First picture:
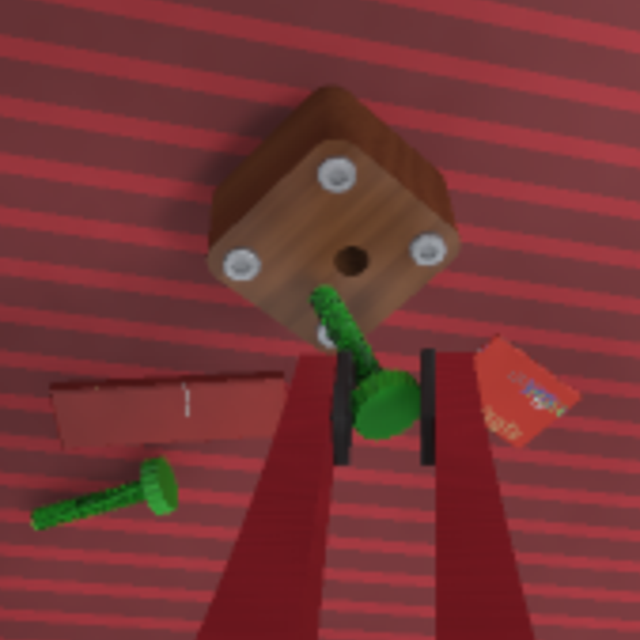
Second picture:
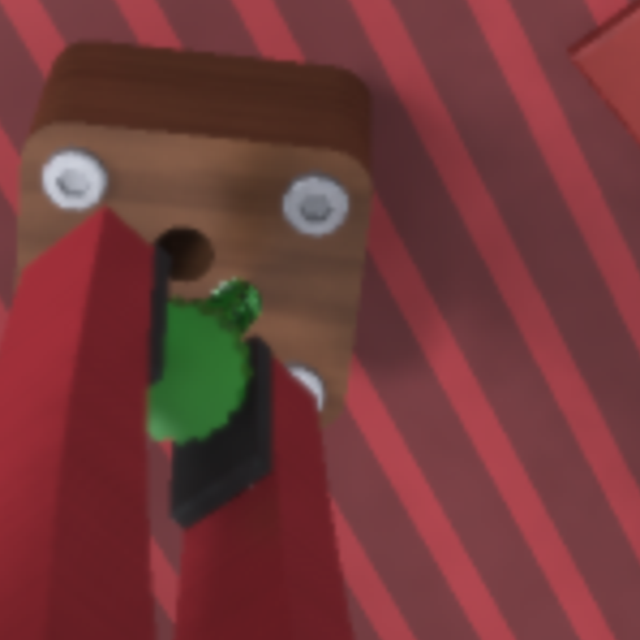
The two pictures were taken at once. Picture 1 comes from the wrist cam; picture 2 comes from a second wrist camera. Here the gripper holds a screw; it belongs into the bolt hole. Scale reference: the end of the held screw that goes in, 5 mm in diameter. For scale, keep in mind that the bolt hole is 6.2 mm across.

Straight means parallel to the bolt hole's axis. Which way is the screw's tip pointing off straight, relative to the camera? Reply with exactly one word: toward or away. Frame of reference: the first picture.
toward

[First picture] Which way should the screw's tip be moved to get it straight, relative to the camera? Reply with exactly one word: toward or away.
away

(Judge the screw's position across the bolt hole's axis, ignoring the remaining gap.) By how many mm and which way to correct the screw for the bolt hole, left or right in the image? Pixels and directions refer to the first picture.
6 mm right

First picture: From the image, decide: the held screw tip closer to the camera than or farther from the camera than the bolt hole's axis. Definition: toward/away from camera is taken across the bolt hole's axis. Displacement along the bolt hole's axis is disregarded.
Farther

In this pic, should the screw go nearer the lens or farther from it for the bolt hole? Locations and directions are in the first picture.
Nearer
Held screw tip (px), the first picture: x=322, y=295
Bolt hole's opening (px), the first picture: x=351, y=261
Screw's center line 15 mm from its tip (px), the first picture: x=354, y=351
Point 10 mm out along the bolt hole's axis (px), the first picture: x=355, y=294
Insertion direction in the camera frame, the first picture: [-0.12, -0.59, 0.79]
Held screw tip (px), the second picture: x=238, y=303
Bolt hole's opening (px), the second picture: x=183, y=254
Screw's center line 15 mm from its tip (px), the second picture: x=208, y=335
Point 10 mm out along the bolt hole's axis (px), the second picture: x=174, y=304
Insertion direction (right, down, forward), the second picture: [0.04, -0.47, 0.88]
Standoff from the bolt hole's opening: 6 mm
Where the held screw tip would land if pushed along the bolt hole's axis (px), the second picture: x=241, y=275
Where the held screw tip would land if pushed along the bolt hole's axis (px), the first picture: x=321, y=277

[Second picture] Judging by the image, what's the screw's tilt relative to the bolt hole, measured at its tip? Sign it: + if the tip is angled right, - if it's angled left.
9°

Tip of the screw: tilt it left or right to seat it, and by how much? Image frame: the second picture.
Left by 9°

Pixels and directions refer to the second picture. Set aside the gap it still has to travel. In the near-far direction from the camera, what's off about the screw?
It's too far from the camera.

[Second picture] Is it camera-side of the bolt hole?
No.
